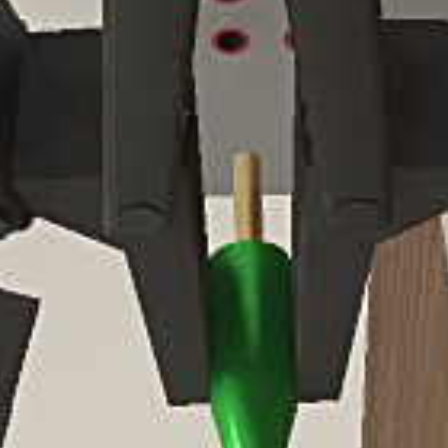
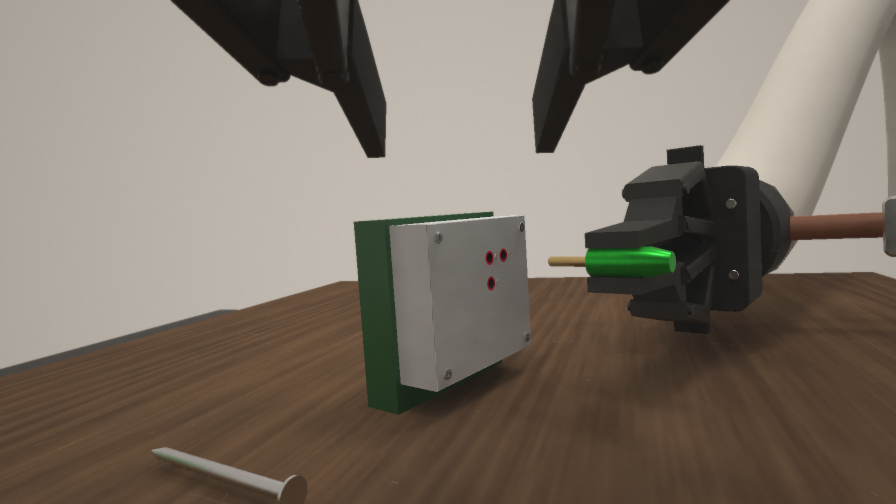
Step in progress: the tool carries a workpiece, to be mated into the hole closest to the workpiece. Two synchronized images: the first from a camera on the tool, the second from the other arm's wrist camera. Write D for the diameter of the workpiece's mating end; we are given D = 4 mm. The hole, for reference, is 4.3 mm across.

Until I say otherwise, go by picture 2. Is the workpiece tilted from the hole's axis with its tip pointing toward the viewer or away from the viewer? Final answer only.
Away

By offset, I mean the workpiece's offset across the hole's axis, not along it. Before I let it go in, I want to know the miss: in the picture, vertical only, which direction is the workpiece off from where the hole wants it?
Down

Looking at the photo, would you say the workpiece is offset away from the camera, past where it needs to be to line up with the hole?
Yes

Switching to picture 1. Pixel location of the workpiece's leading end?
(246, 157)

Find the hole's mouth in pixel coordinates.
(230, 41)

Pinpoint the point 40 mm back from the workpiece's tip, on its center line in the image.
(254, 407)

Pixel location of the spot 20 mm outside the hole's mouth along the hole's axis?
(234, 134)

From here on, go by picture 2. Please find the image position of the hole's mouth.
(489, 257)

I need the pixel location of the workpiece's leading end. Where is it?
(549, 261)

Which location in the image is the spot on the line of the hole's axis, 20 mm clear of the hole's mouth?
(530, 258)

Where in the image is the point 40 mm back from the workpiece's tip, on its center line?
(649, 261)

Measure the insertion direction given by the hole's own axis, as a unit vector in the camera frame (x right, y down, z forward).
[-0.79, 0.00, 0.62]

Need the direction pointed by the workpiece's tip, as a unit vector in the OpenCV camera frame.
[-0.76, 0.01, 0.66]

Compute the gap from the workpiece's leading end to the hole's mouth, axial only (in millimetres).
27.0 mm

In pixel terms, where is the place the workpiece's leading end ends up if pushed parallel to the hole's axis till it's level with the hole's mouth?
(493, 260)

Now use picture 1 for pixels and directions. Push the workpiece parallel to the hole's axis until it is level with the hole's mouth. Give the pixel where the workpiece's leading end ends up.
(240, 27)
